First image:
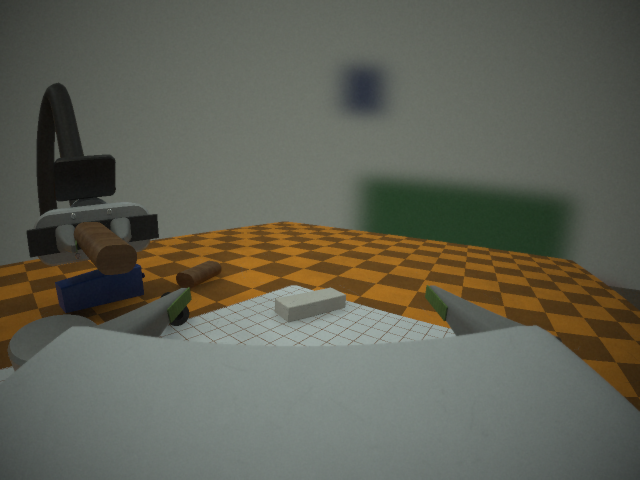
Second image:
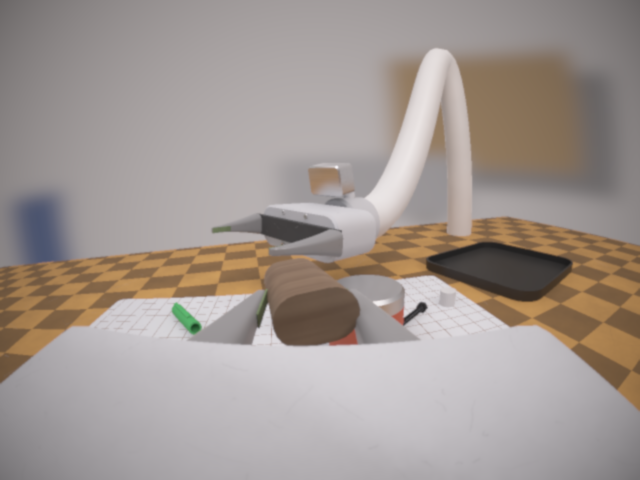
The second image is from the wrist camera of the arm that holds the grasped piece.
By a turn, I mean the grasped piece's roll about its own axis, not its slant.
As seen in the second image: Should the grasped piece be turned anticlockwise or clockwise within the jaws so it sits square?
clockwise
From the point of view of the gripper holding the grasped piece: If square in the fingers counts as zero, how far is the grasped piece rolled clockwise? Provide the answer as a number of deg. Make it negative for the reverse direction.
-9.1
